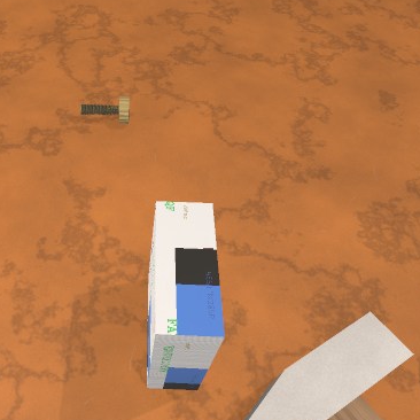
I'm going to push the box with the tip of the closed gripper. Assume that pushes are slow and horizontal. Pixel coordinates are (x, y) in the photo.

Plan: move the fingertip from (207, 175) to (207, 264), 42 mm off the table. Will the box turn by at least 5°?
Yes.
